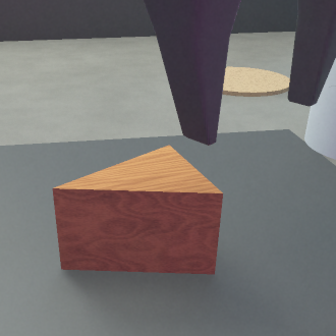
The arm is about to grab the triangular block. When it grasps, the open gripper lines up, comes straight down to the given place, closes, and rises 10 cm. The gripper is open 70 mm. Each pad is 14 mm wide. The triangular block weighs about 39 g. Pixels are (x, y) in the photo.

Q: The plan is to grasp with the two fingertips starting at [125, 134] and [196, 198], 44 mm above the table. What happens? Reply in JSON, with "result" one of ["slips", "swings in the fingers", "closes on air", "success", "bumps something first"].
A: {"result": "closes on air"}
